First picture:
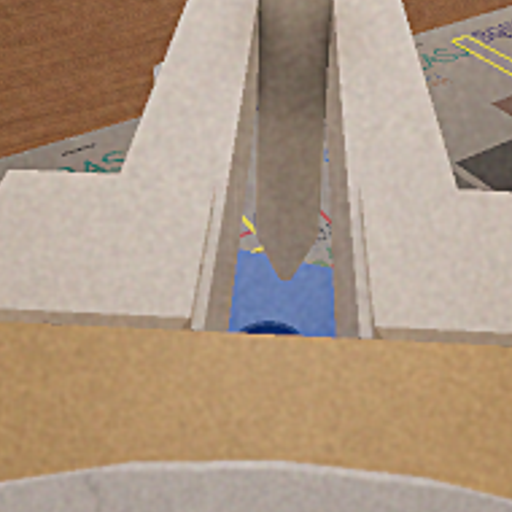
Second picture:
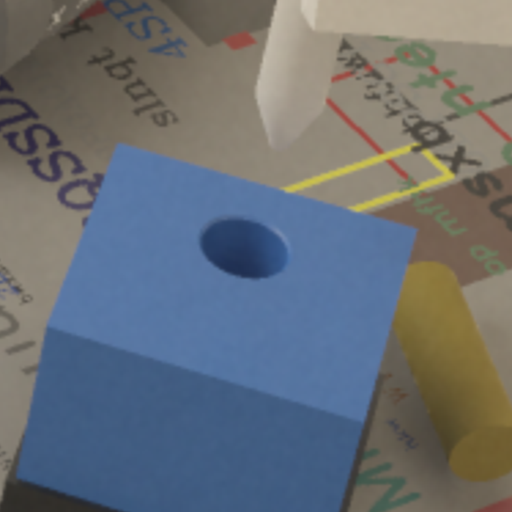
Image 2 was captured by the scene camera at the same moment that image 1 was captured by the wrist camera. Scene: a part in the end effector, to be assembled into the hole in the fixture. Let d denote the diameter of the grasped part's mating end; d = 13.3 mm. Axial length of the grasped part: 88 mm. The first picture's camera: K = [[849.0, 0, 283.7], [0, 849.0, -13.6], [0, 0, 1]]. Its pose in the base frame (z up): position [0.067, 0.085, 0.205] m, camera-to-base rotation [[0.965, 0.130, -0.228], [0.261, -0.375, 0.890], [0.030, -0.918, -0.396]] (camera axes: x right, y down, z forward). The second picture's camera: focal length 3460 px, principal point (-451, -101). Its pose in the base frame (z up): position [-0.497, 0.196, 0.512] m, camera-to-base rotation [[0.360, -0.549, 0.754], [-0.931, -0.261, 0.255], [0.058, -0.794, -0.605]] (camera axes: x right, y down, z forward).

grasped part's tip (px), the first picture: (285, 275)
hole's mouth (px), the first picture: (269, 351)
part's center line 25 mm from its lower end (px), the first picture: (288, 177)
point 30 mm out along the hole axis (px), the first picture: (272, 246)
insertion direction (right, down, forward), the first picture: [-0.03, 0.92, 0.40]
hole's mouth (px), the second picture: (245, 246)
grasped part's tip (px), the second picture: (278, 145)
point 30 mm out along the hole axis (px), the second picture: (273, 131)
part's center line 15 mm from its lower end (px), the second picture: (293, 85)
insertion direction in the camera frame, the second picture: [-0.06, 0.79, 0.60]
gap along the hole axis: 24 mm
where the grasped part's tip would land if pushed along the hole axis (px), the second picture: (255, 237)
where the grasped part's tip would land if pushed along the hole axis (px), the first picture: (281, 360)
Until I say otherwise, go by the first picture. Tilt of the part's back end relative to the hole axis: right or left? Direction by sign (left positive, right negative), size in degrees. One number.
0
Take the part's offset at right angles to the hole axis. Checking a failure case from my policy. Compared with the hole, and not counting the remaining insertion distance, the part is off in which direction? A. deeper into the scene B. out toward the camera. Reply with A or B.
B
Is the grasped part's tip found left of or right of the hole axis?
right
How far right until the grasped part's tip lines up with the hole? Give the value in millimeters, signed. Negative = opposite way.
-3
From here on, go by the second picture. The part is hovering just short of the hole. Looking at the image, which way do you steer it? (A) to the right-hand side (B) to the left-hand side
B
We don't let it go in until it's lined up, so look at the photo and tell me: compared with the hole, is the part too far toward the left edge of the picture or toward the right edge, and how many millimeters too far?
Toward the right edge, 2 mm
